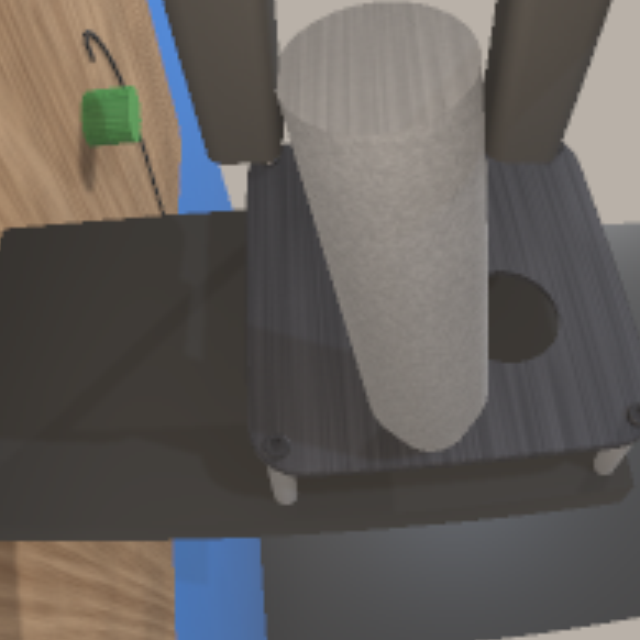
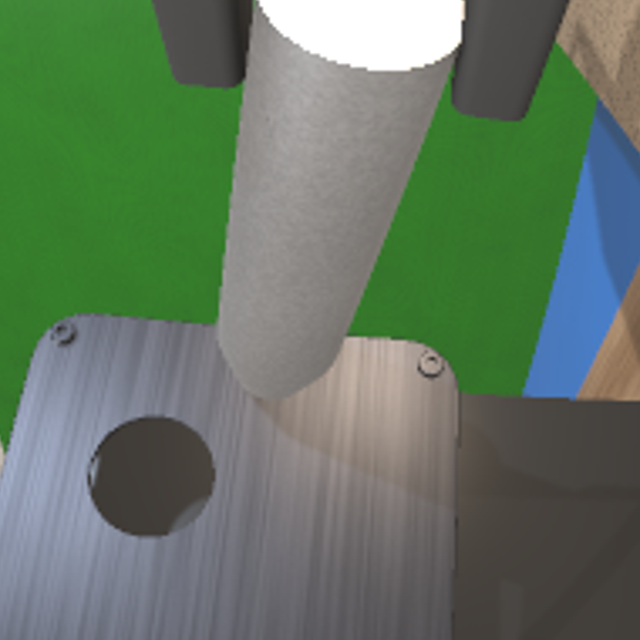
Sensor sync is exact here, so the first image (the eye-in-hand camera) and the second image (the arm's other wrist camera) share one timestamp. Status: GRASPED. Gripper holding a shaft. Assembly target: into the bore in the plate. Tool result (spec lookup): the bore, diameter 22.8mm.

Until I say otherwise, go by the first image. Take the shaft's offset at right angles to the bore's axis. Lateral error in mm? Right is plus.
-9 mm

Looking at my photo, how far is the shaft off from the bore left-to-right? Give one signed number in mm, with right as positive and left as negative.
-9 mm

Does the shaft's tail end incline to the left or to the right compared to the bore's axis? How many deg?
left, 8 degrees

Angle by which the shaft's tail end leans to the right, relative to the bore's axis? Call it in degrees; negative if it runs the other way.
-8

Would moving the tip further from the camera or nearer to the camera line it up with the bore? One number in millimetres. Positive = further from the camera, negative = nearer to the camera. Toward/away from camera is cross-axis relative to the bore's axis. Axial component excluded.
28

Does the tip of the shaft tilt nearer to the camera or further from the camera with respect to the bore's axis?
further

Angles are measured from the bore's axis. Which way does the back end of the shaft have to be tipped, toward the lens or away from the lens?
Away from the lens

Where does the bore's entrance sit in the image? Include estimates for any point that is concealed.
(506, 315)

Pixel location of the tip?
(431, 416)

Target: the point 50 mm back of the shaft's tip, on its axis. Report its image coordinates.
(408, 255)

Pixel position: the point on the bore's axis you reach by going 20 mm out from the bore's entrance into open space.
(523, 255)

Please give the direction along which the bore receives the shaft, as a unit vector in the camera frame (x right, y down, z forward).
[0.01, 0.58, 0.82]

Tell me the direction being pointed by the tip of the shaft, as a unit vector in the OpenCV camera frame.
[0.17, 0.56, 0.81]

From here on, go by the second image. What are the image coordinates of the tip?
(271, 364)

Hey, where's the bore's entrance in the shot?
(150, 475)

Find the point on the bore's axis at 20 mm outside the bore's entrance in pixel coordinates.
(126, 434)

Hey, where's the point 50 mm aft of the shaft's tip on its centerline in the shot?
(313, 196)

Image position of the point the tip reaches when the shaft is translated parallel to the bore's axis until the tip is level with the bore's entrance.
(272, 369)

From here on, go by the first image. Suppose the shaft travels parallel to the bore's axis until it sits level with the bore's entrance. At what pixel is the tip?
(430, 422)
